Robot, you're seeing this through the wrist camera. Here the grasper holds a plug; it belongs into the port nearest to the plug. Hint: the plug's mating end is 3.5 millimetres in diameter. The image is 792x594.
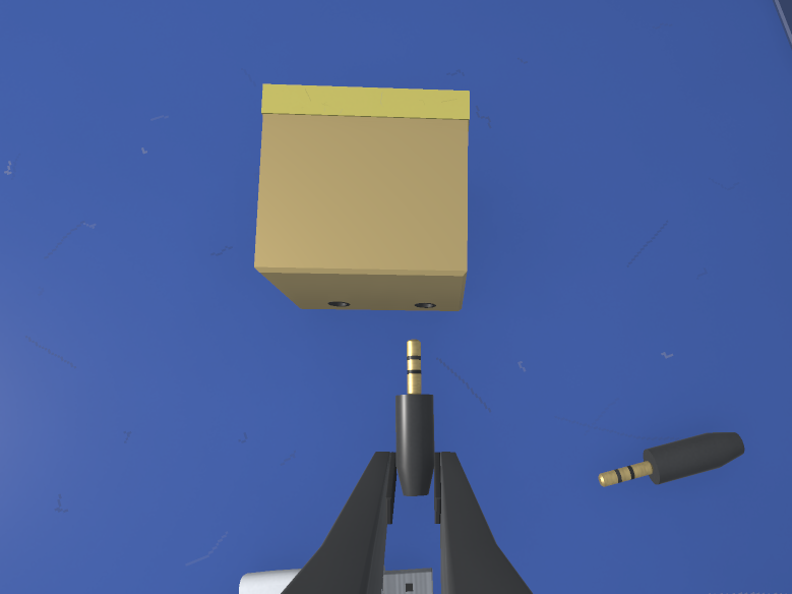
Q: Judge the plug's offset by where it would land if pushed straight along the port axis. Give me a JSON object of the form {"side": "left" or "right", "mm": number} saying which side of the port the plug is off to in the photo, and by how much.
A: {"side": "left", "mm": 2.8}
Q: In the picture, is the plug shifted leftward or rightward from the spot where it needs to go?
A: It's shifted leftward.
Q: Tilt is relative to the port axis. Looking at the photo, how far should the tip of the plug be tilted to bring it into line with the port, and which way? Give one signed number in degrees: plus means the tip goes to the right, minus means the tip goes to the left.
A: 2°
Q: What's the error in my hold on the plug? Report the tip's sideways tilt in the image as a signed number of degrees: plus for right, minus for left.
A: -2°
